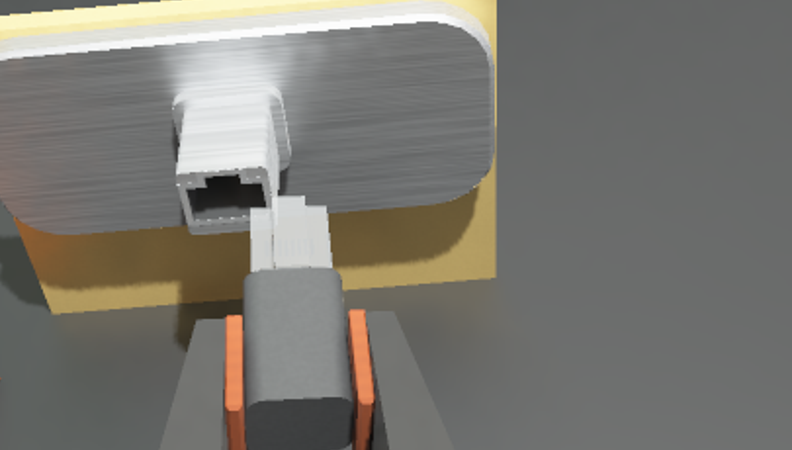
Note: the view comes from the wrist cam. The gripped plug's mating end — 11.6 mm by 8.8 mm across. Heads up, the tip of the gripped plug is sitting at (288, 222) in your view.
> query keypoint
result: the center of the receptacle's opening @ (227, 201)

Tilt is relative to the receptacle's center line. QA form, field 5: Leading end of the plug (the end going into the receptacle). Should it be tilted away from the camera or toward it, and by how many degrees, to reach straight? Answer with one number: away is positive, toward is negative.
-2°

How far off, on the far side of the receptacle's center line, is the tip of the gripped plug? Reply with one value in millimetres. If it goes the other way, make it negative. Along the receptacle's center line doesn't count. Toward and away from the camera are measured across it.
-3.7

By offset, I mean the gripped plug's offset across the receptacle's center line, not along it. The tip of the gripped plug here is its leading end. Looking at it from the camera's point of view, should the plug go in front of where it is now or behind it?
behind

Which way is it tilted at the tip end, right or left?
left

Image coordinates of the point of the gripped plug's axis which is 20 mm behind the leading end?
(294, 320)

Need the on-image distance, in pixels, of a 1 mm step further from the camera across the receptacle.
4.4

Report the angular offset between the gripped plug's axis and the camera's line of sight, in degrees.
43

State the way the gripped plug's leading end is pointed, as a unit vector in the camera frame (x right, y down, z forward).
[-0.08, -0.61, 0.79]

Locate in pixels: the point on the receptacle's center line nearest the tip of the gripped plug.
(224, 236)

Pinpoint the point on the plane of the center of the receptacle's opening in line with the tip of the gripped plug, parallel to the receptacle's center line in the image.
(289, 187)
